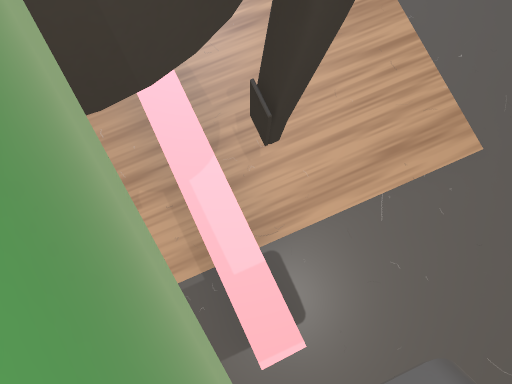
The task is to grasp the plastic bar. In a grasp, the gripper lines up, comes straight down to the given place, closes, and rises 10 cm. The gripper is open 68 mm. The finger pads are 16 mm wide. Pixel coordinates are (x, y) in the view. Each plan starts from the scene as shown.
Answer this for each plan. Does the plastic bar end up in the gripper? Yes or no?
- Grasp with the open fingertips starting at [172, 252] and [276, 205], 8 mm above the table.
Yes
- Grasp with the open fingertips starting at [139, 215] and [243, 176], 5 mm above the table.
Yes
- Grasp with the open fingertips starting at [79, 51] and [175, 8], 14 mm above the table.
No
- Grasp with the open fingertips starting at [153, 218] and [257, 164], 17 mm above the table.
Yes
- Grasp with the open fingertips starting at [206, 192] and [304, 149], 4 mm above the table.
No
